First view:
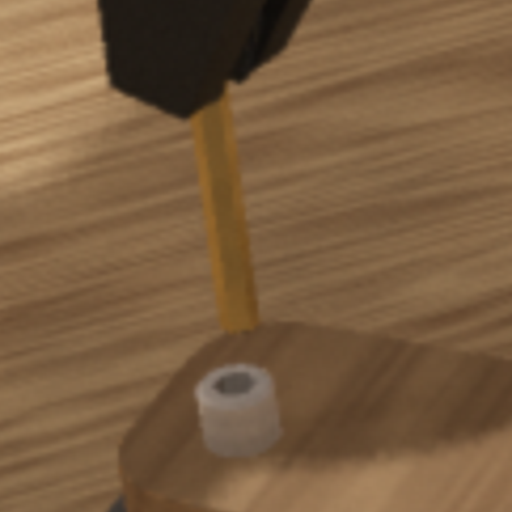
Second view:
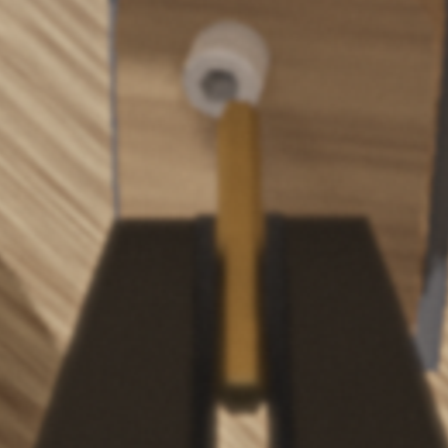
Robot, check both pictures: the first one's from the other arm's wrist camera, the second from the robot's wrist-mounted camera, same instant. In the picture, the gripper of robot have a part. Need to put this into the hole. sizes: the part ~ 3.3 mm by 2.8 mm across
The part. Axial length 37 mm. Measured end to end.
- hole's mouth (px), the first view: (234, 383)
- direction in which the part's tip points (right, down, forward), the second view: [-0.01, -0.46, 0.89]
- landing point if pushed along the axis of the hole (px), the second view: (247, 89)
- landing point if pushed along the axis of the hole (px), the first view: (246, 369)
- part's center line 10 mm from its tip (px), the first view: (223, 206)

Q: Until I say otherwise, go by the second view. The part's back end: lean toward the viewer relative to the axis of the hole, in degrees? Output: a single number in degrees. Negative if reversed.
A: 8

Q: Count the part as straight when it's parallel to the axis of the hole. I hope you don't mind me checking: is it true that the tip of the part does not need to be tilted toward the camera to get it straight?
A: No

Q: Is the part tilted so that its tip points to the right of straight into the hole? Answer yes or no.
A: no

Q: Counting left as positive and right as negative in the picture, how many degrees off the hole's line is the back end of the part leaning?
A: -8°
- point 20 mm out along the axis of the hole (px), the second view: (169, 230)
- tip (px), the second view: (239, 115)
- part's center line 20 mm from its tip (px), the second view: (240, 248)
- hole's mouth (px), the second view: (220, 86)
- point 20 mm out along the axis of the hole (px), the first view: (200, 162)
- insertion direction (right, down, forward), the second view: [0.17, -0.53, 0.83]
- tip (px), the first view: (240, 327)

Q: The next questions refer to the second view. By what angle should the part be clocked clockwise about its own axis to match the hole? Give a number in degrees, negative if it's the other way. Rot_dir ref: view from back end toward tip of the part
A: 2
